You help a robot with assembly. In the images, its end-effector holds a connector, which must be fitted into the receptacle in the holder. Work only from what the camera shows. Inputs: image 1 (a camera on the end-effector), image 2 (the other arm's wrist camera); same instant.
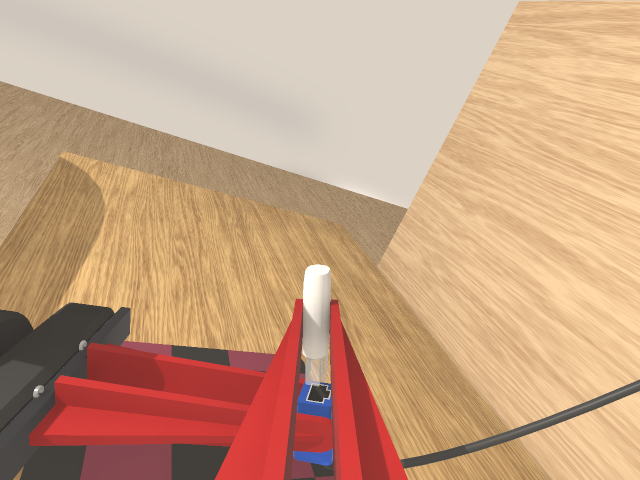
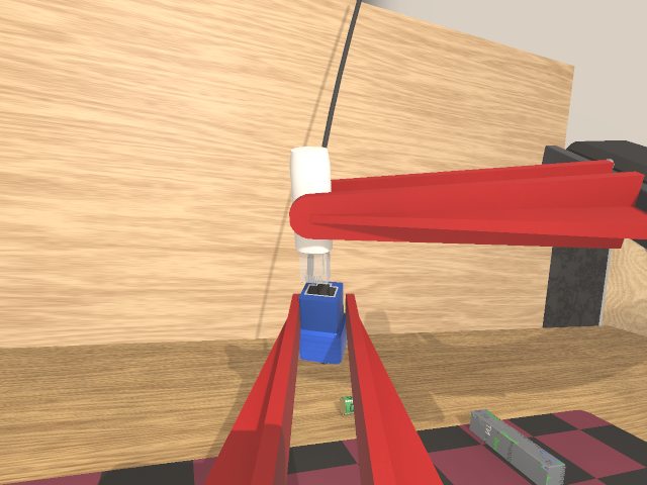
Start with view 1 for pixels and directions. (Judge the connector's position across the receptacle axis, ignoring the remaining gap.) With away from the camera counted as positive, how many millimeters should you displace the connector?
-2.2 mm

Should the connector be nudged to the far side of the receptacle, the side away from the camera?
No

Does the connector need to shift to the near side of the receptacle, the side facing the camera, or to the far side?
near

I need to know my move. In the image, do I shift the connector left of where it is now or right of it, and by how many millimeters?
Right of it, 1.4 mm
